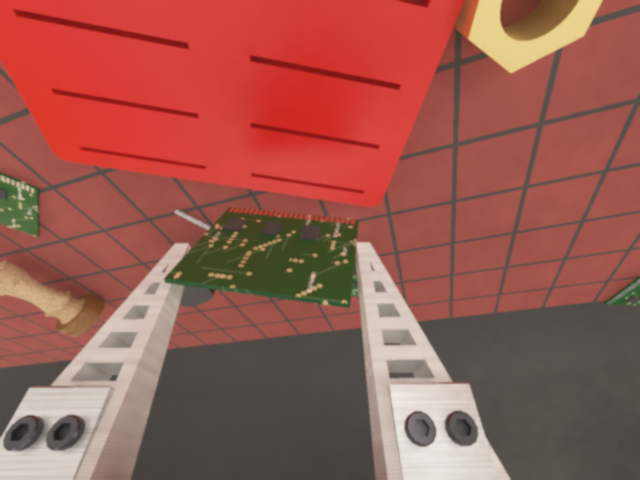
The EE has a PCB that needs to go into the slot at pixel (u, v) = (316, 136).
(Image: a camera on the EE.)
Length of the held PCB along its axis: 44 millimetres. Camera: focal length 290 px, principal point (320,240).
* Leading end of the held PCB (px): (292,214)
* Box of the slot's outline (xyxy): [251, 122, 379, 149]
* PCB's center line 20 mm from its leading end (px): (278,242)
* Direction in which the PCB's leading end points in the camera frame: [0.16, -0.55, 0.82]
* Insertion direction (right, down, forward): [0.03, -0.73, 0.68]
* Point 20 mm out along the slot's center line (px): (314,163)
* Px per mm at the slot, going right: 2.5
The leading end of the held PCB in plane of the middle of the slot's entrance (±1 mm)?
No
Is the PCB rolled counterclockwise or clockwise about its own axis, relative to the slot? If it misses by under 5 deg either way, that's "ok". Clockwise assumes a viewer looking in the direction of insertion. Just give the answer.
Counterclockwise
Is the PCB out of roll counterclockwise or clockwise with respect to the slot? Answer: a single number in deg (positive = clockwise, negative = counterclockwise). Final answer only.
-9
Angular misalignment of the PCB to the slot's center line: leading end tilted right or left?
Right
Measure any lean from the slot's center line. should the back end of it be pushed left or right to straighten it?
right
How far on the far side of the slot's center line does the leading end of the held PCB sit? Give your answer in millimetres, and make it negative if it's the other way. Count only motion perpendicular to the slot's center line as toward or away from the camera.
21.1
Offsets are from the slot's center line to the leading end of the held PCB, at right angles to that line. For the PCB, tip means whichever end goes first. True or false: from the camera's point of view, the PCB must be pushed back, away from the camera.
False
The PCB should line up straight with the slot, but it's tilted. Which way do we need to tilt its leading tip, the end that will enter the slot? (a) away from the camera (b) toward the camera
b
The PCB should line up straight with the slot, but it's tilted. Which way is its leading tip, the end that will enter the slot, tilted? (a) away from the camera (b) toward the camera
a
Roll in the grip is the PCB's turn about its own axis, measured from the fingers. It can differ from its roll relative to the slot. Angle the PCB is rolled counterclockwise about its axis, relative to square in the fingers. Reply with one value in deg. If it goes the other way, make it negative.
-1
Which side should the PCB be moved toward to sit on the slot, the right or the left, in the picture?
right
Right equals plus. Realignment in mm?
5.7 mm
